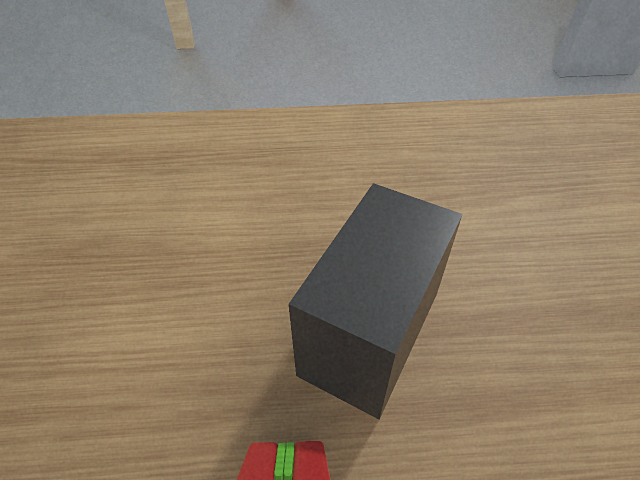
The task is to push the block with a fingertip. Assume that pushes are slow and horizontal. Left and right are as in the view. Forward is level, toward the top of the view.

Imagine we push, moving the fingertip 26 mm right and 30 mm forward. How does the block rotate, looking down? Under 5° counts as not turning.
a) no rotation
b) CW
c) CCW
c
